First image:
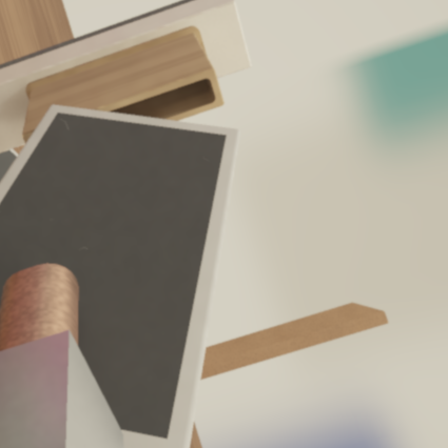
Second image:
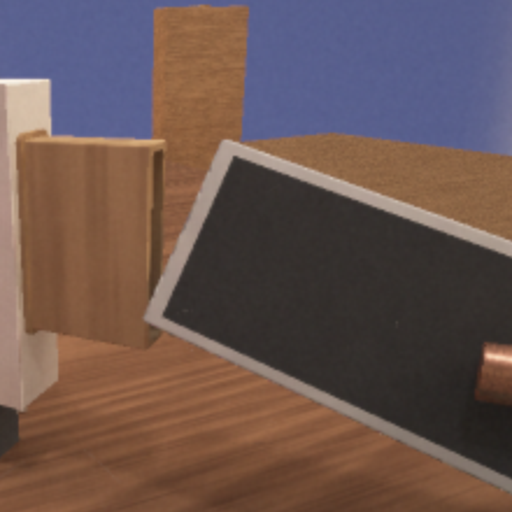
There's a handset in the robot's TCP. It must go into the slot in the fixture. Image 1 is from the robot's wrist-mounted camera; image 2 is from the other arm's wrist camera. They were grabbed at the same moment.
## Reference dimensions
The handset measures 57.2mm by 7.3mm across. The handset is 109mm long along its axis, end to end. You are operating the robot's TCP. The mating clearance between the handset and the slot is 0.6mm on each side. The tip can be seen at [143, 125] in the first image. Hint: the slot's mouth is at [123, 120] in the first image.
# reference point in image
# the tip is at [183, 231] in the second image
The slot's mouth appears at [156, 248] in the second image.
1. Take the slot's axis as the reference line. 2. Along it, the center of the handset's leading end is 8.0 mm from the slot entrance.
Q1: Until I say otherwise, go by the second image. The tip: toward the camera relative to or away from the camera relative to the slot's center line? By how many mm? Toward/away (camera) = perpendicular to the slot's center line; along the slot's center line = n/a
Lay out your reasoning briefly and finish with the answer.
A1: The second image: tip at [183, 231], slot at [156, 248]
The first image: tip at [143, 125], slot at [123, 120]
Let g be the gap along the axis, d the offset away from the second image's camera, and s the offset downward in the second image
s ≈ -5.7 mm
In the second image it looks 7.1 mm out along the axis: 0.94 g + 0.35 d = 7.1
In the first image it looks 2.5 mm out along the axis: 0.38 g + 0.92 d - 0.07 s = 2.5
Solving: g = 7.9 mm, d = -1.0 mm
Answer: Toward, 1.0 mm

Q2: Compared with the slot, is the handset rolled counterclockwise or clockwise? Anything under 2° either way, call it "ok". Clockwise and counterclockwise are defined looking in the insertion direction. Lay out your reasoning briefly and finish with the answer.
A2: Across its tip, its midline runs from [145, 318] to [222, 142]
Matched to the slot, that would run from [154, 312] to [215, 141]
So it's rolled about 21° clockwise
Answer: Clockwise

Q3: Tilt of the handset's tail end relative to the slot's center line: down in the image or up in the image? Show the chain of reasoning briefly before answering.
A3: Tip at [183, 231]
50 mm back along its center line: [353, 302]
If it were straight, that would be at [368, 250]
The difference has a component of 53.3 px down in the image
At about 3.8 px/mm, that's 53.3 / 3.8 = 14.0 mm
Its tail end leans asin(14.0 / 50) = 16° that way, so its tip points up in the image
Answer: Down

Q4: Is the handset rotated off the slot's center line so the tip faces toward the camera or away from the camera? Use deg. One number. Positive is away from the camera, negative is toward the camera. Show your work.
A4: If it were straight, the handset would be seen about 72° from end-on
It's seen about 79° from end-on
Its tail end leans 79 - 72 = 7° away from the camera, so its tip points toward the camera
Answer: -7

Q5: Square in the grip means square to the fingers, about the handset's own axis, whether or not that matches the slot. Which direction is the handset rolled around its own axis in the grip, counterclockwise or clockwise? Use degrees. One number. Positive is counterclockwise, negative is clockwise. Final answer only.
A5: -21
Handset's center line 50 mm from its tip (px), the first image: [101, 229]
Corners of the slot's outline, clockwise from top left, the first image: [30, 138], [209, 76], [216, 101], [40, 161]
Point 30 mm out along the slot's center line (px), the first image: [129, 162]
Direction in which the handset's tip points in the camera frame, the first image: [0.20, -0.58, 0.79]
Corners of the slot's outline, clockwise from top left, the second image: [152, 152], [163, 148], [159, 333], [149, 342]
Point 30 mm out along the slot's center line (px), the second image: [257, 260]
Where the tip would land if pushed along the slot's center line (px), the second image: [157, 229]
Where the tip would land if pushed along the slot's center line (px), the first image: [141, 115]

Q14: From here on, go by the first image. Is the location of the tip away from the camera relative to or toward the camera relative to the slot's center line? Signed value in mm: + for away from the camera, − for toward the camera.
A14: -0.4

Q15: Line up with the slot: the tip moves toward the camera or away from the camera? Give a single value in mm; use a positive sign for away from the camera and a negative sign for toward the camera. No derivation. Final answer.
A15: +0.4

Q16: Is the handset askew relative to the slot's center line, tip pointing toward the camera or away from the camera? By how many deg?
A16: Toward, 5°
